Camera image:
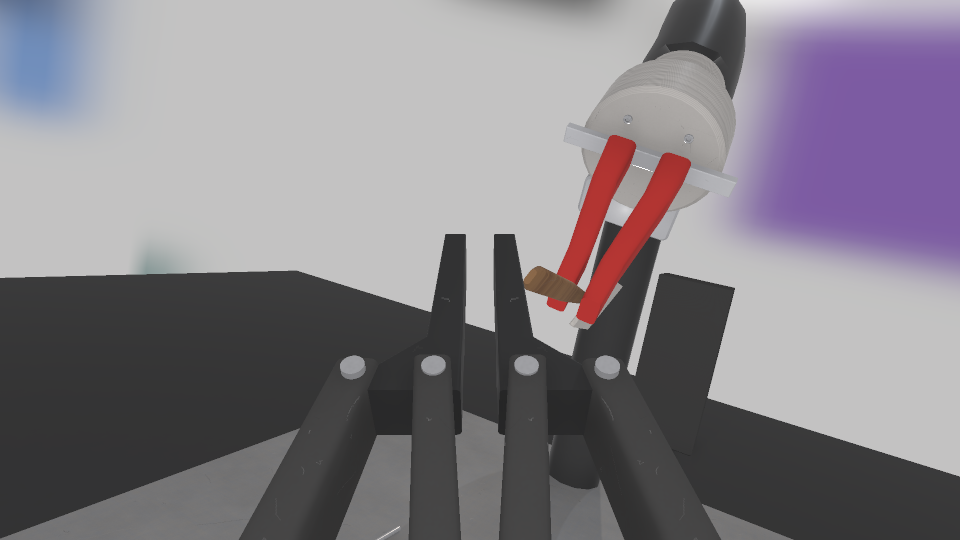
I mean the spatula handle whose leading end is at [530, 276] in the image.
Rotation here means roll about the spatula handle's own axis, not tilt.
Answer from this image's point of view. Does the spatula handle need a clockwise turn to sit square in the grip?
no
